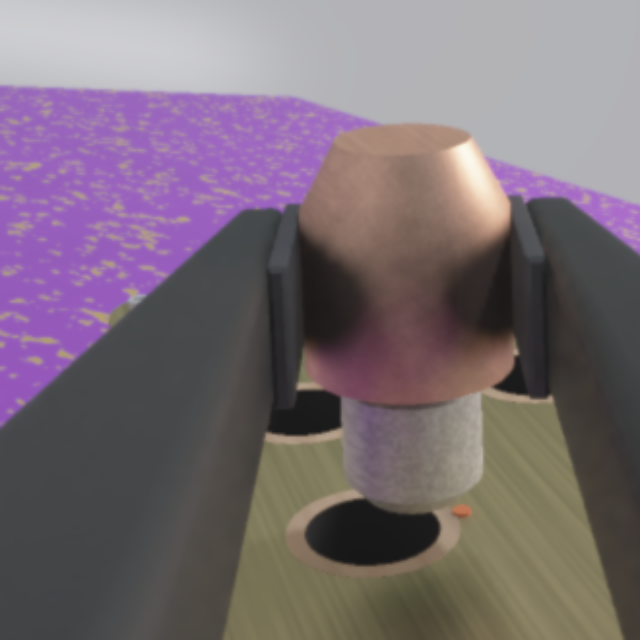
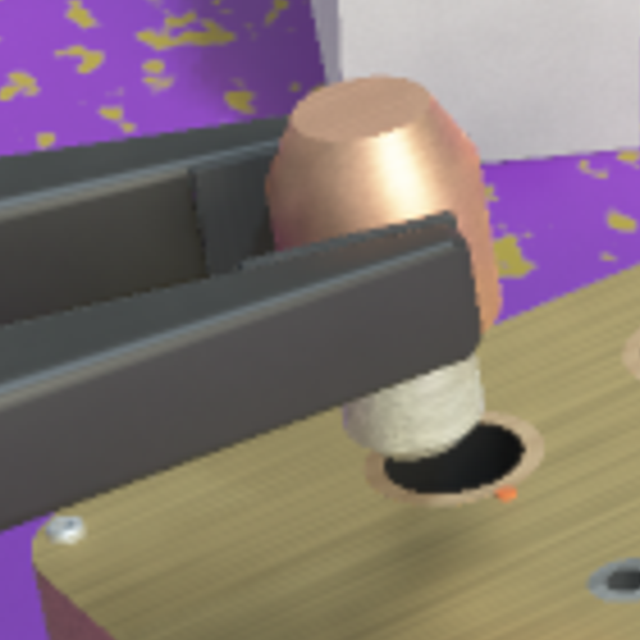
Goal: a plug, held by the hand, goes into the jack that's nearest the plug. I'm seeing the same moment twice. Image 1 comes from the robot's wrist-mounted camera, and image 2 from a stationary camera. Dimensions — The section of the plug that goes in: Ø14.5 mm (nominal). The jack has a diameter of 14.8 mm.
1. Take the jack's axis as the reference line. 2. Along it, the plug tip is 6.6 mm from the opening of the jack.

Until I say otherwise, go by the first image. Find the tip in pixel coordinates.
(413, 489)

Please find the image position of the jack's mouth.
(372, 529)

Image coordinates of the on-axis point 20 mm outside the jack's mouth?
(365, 351)

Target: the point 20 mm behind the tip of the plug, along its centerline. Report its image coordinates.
(407, 304)

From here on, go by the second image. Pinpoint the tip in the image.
(417, 433)

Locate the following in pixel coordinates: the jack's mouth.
(454, 457)

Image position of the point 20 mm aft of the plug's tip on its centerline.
(387, 261)

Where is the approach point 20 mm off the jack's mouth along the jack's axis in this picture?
(426, 289)

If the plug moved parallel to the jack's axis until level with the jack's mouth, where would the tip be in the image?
(426, 488)

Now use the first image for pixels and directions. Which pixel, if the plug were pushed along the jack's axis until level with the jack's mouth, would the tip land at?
(416, 548)

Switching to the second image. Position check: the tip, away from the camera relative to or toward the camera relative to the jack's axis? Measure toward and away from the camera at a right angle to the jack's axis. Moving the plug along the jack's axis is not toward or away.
Toward

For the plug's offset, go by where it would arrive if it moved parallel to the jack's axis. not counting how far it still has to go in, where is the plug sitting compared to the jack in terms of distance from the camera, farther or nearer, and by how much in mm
nearer, 5.3 mm

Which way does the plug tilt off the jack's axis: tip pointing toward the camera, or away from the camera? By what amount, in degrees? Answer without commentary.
Away, 0.4°

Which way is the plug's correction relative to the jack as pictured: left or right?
Right

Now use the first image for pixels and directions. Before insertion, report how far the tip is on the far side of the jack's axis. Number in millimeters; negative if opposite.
-4.3

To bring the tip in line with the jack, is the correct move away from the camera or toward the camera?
Away

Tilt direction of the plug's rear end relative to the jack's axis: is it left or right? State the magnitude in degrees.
Right, 0.3°
